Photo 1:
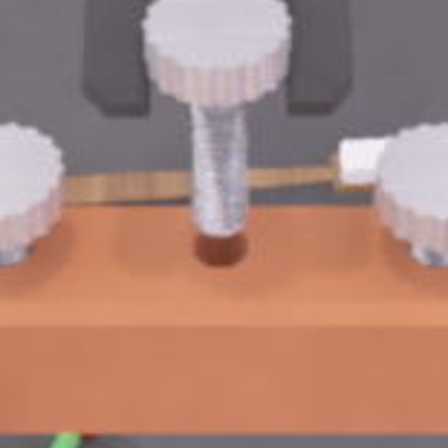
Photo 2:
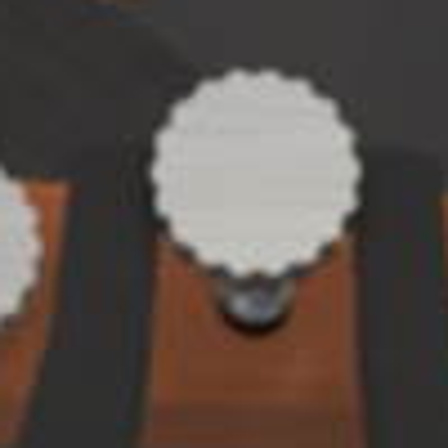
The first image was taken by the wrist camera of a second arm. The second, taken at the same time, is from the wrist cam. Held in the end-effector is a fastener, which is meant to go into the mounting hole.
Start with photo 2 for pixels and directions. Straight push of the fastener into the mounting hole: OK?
Yes. It's lined up and straight, so guide it straight in.
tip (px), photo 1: (220, 216)
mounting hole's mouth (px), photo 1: (220, 246)
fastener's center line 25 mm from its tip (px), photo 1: (217, 31)
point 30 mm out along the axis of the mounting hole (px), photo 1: (217, 26)
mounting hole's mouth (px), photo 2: (254, 299)
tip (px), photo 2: (254, 283)
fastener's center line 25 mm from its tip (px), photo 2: (255, 175)
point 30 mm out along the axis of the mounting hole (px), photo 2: (255, 174)
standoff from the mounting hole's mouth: 4.4 mm
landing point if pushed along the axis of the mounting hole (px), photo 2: (254, 299)
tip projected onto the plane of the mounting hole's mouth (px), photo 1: (220, 246)
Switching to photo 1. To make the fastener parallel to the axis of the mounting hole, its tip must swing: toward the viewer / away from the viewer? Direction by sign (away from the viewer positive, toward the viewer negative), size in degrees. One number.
0
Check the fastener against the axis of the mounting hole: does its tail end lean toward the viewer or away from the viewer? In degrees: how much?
0°
